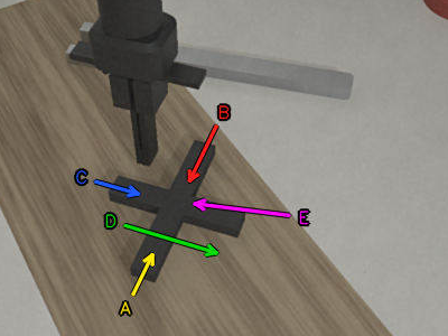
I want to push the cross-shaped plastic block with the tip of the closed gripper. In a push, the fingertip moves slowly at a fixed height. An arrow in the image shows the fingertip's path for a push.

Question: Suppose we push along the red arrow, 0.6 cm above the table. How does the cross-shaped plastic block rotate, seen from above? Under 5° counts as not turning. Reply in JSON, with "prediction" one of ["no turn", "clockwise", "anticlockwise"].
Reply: {"prediction": "no turn"}
